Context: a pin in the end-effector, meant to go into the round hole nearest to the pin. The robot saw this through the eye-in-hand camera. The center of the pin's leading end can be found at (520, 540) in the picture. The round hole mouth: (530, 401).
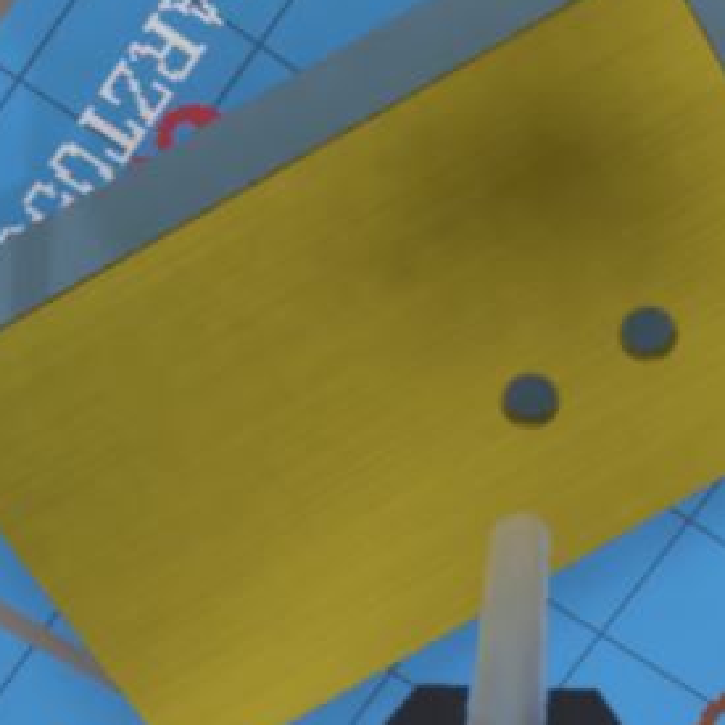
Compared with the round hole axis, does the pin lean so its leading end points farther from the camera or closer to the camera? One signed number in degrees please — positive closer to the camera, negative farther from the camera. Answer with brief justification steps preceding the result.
If it were straight, the pin would be seen about 26° from end-on
It's seen about 26° from end-on
Its back end leans 26 - 26 = 0°
Final answer: 0

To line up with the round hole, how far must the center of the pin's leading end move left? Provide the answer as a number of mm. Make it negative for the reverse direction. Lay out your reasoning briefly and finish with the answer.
Leading end at (520, 540), round hole at (530, 401)
Gap along the axis ≈ 39.8 mm
Pushed straight in, it lands at (530, 400)
Its miss has a component of 0.1 px left
Scale that way ≈ 7.96 px/mm
Offset = 0.1 / 7.96 = 0.0 mm
Final answer: 0.0

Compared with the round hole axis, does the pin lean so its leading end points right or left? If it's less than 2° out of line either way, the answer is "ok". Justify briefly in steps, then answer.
Leading end at (520, 540)
30 mm back along its center line: (507, 712)
If it were straight, that would be at (507, 710)
The difference has a component of 0.3 px left
At about 12.87 px/mm, that's 0.3 / 12.87 = 0.0 mm
Its back end leans asin(0.0 / 30) = 0° that way
Final answer: ok

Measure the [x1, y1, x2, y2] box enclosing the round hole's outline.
[504, 376, 555, 425]

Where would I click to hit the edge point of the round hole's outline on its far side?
(528, 425)

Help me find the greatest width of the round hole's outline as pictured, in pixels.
52 px

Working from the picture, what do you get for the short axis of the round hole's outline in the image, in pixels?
48 px

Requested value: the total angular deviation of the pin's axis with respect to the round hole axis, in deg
0°
